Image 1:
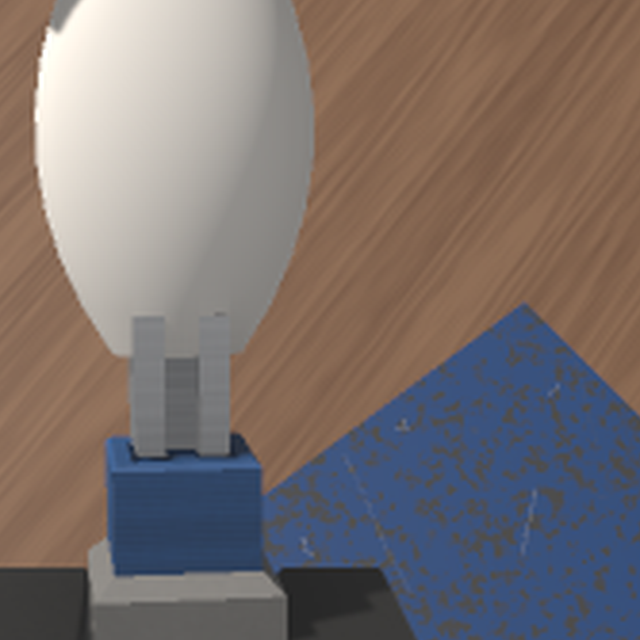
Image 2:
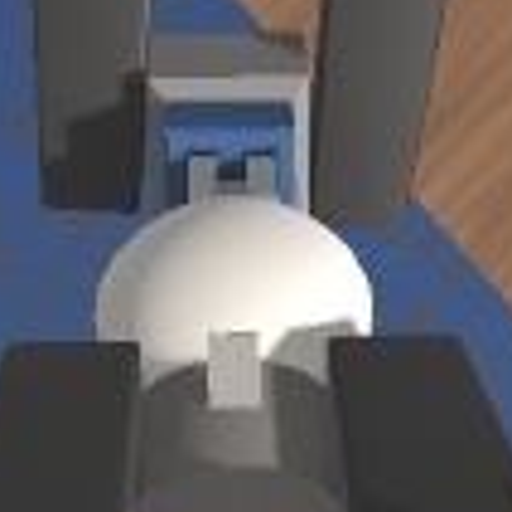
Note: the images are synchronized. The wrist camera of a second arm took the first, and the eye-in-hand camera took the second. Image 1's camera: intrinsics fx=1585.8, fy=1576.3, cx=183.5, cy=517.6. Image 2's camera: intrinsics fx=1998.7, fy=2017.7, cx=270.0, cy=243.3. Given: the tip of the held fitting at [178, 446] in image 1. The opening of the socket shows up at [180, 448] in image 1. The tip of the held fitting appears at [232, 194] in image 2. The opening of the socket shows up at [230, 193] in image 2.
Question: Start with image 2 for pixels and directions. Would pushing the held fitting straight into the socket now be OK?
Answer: Yes. It's lined up and straight, so push it straight in.
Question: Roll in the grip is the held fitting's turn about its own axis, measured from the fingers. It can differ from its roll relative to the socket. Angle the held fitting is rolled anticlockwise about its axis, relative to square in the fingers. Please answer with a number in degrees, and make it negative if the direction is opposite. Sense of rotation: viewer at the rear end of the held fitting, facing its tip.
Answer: 0
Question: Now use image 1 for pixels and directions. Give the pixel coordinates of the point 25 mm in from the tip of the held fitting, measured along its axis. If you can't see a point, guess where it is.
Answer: [175, 88]
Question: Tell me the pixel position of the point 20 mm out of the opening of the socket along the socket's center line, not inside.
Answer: [176, 165]
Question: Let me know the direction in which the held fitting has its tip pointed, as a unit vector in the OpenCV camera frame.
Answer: [0.01, 0.97, 0.26]
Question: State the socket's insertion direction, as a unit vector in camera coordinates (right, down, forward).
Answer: [0.01, 0.97, 0.26]
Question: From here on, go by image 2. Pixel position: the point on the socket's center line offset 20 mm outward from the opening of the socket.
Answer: [232, 292]
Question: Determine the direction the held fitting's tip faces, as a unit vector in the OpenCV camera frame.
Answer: [-0.02, -0.37, 0.93]
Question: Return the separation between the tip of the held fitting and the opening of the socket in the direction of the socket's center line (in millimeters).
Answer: 0.2 mm
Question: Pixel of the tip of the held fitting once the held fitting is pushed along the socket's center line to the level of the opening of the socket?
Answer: [232, 193]
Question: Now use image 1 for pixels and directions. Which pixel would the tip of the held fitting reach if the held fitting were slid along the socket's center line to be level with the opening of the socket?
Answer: [178, 448]
